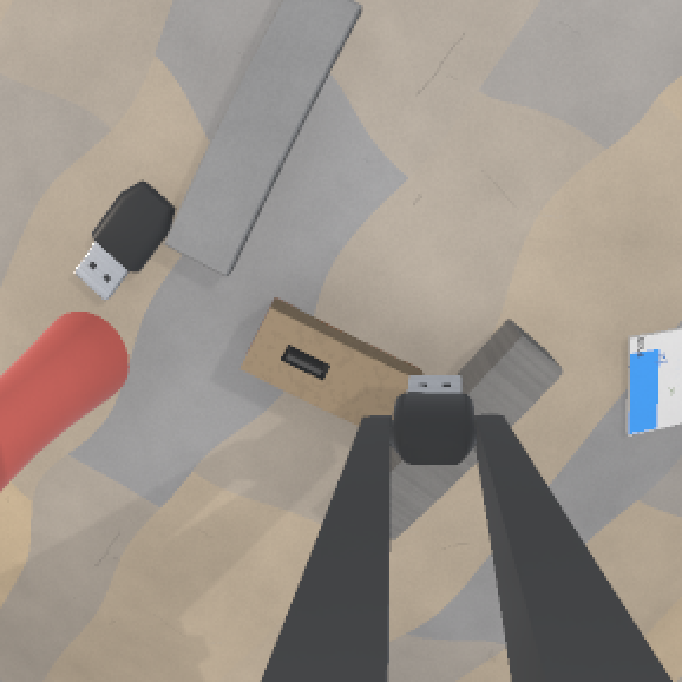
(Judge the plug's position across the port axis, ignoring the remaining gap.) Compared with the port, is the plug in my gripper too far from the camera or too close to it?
It's too far from the camera.
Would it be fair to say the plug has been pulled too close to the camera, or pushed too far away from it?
pushed
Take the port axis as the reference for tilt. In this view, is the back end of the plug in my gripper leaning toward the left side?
Yes
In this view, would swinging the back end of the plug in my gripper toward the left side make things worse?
Yes
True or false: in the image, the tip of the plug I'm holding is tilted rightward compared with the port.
True
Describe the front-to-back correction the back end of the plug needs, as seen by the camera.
Leaning toward the camera
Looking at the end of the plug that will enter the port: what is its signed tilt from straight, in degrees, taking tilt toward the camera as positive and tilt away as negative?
5°
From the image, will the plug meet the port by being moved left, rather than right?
Yes
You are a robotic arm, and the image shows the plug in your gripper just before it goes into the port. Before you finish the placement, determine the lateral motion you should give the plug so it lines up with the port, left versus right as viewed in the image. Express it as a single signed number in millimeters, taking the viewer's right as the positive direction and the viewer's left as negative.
-30.1 mm
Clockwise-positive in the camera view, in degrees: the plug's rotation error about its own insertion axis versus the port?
-28°
